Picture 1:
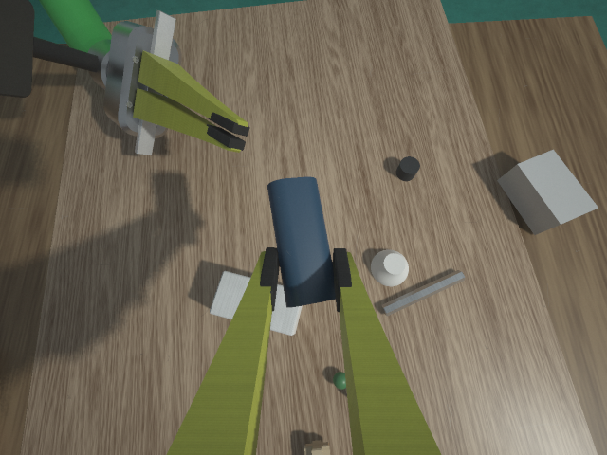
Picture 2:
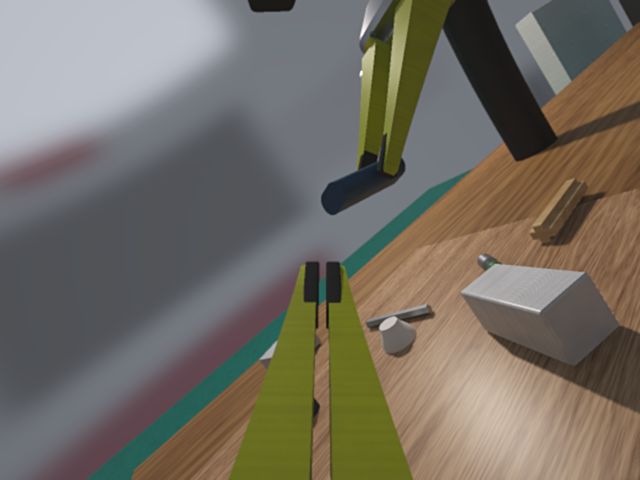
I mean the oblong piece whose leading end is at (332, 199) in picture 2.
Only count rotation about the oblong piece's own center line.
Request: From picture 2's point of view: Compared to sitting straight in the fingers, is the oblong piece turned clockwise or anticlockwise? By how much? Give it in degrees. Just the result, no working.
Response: 14° anticlockwise

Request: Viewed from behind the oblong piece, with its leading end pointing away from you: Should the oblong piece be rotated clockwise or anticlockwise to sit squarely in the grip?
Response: Anticlockwise
